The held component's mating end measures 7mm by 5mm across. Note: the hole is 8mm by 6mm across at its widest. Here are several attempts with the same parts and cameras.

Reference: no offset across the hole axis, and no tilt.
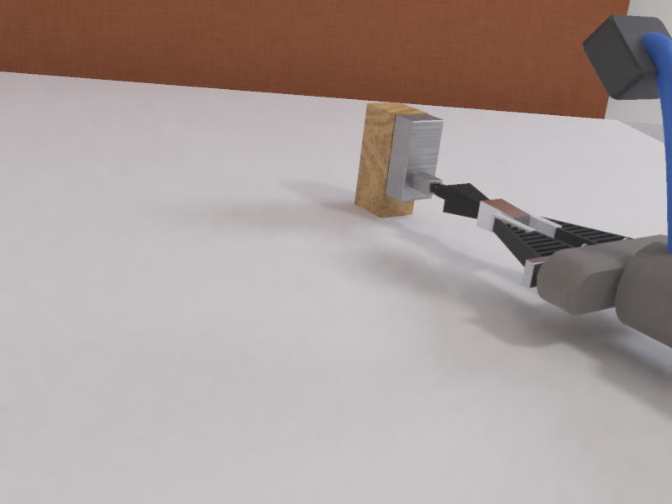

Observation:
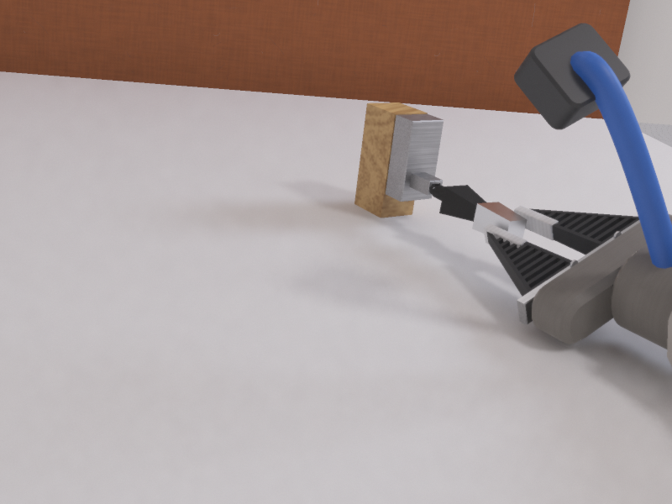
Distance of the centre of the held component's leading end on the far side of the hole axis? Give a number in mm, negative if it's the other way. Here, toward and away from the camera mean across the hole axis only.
-1.5
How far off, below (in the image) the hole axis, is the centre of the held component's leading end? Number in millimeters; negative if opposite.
1.2
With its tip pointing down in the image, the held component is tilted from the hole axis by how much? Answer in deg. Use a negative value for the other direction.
-1.5
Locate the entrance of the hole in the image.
(435, 187)

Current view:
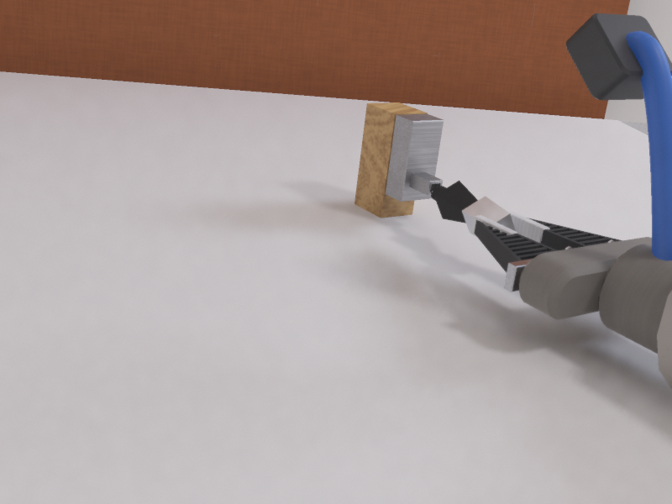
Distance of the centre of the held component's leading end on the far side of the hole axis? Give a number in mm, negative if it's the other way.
-2.5
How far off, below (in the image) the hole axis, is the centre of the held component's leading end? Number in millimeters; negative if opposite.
1.9
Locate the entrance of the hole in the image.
(435, 187)

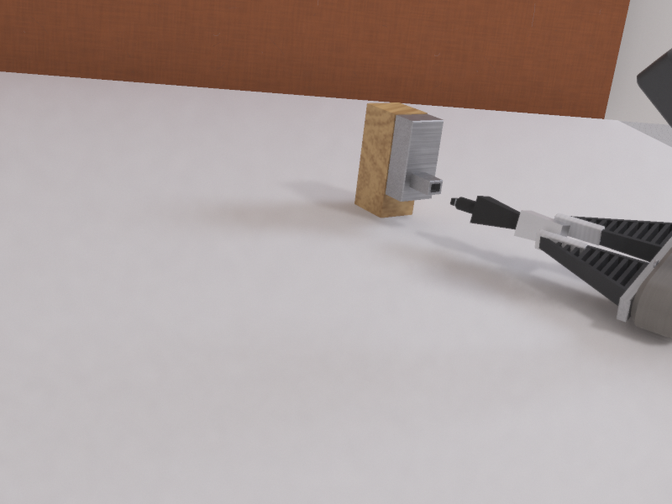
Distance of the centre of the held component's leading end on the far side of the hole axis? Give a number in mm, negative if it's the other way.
6.9
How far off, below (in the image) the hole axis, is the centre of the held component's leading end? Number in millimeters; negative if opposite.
3.1
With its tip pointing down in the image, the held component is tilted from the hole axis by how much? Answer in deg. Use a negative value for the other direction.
6.7
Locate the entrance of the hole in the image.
(435, 187)

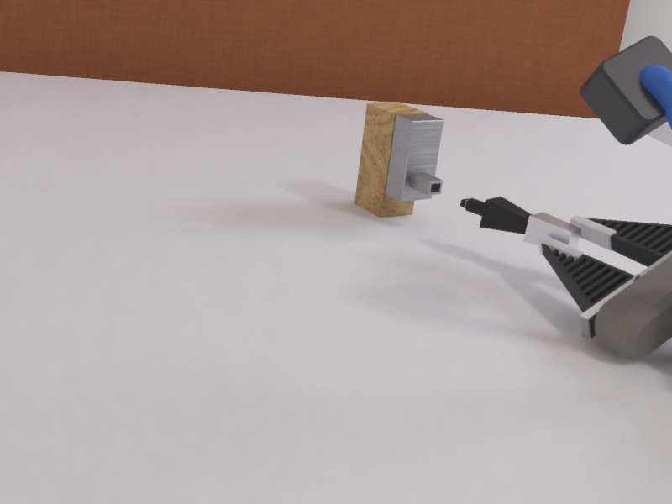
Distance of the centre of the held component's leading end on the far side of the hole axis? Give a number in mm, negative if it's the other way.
1.1
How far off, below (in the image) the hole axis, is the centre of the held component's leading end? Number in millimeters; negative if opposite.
0.9
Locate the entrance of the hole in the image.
(435, 187)

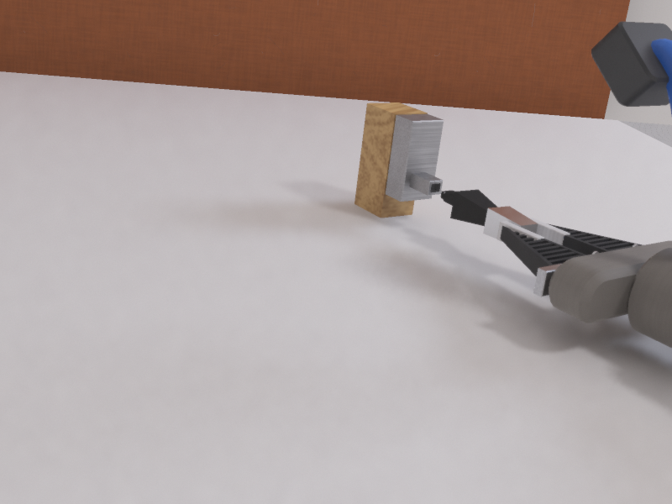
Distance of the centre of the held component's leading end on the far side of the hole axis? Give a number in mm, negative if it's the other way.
3.6
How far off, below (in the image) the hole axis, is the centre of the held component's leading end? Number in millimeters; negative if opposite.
1.1
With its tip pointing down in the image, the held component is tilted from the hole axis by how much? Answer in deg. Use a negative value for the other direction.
-1.2
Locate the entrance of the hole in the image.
(435, 187)
